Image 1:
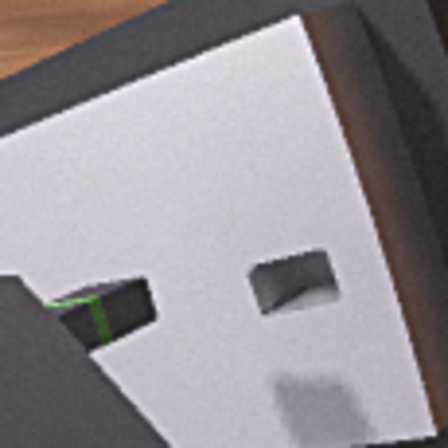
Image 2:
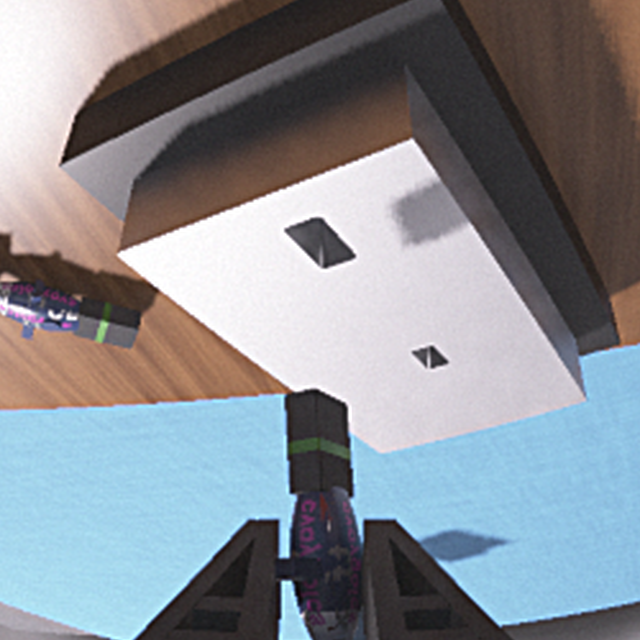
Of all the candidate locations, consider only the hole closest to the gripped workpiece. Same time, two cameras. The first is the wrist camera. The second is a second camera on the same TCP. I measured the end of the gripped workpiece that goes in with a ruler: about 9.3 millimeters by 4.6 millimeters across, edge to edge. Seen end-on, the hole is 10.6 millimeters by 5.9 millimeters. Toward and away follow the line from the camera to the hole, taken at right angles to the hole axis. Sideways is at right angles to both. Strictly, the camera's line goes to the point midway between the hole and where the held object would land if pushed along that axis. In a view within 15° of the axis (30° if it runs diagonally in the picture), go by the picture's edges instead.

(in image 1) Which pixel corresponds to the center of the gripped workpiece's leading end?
x=123, y=301
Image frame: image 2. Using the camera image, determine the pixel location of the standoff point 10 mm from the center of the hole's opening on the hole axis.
x=320, y=307
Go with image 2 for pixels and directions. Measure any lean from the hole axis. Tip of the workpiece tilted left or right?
Left
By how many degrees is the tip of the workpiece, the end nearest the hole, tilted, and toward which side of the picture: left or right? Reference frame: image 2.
4° to the left
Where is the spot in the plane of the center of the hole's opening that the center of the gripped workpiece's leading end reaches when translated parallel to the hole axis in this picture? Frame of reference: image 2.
x=317, y=286
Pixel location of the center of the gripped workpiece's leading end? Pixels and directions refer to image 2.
x=316, y=398
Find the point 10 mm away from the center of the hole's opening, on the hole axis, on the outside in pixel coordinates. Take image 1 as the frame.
x=247, y=313
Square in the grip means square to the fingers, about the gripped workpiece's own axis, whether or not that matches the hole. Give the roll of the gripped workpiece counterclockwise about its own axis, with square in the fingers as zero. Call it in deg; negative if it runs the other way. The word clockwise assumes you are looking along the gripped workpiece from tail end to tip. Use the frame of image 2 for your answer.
28
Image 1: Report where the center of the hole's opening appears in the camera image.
x=292, y=283
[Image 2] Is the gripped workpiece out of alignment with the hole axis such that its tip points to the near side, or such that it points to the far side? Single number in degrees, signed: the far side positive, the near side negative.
-9
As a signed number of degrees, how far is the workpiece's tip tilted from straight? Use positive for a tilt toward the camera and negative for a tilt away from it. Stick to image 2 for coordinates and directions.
+9°
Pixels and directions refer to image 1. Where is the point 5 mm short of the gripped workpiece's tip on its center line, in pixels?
x=87, y=318
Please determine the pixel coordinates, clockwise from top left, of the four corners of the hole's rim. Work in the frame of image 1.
x=244, y=267, x=325, y=246, x=342, y=300, x=261, y=318
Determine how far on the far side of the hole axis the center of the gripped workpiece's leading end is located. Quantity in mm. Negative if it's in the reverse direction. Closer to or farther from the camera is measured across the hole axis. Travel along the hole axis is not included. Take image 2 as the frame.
10.1
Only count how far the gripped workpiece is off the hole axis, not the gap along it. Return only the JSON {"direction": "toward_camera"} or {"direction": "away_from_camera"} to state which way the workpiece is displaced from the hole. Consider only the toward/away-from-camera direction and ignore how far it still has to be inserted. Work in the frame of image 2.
{"direction": "away_from_camera"}
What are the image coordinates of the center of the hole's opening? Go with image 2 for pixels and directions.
x=320, y=243
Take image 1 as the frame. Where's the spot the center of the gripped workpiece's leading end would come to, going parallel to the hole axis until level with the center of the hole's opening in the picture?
x=214, y=251
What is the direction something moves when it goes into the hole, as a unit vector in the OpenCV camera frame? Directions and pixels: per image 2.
[0.02, -0.73, 0.68]
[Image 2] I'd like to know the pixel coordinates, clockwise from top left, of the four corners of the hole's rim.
x=280, y=228, x=320, y=214, x=359, y=257, x=321, y=270
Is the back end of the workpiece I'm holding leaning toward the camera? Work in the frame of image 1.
No.
